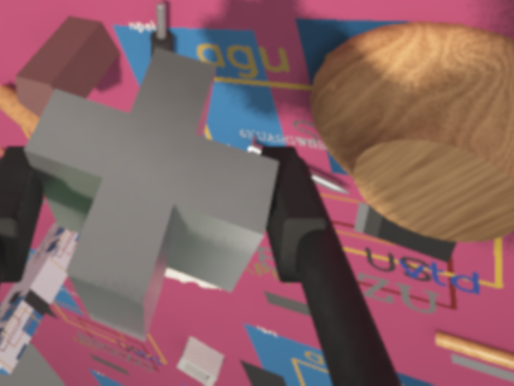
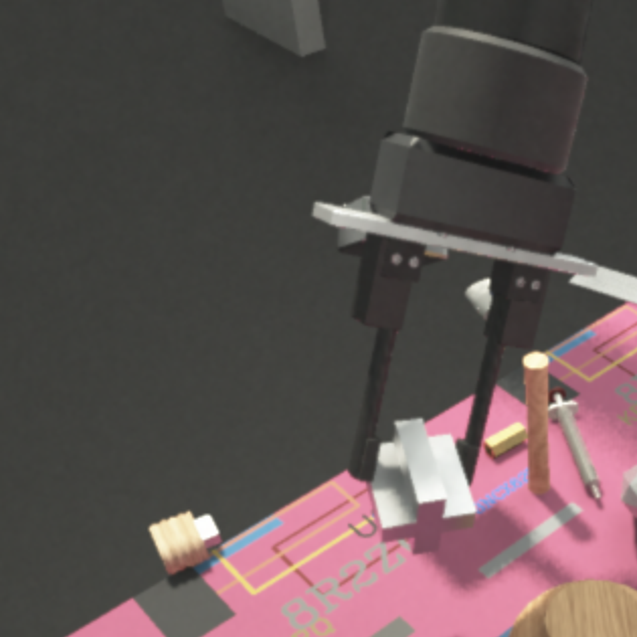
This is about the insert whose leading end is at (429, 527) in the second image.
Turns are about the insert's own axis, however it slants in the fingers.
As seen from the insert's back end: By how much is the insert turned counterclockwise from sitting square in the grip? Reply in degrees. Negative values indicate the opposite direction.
-19
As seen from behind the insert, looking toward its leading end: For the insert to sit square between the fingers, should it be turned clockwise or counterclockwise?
counterclockwise
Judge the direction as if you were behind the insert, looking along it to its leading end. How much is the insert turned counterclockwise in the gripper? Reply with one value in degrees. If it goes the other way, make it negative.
-19
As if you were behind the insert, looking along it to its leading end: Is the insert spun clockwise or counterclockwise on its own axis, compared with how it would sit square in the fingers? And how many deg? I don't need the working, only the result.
clockwise, 19°
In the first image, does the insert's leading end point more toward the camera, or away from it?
away
